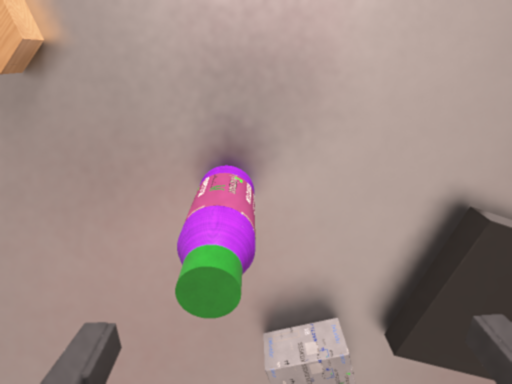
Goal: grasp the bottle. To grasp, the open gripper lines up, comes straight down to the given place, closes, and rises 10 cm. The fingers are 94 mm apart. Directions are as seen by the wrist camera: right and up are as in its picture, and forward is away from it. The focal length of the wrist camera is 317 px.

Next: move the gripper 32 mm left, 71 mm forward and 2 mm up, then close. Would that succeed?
Yes
